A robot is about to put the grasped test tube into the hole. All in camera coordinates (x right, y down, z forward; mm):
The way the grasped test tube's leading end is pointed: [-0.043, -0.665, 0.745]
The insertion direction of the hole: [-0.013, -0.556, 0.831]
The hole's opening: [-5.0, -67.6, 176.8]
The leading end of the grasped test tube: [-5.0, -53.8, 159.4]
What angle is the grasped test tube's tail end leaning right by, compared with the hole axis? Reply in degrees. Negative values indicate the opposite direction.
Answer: 1.8

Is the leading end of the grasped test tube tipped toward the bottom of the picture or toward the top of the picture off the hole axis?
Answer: Up

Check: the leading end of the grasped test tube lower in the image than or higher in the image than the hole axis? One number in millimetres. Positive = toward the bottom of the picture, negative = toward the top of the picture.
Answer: 1.7
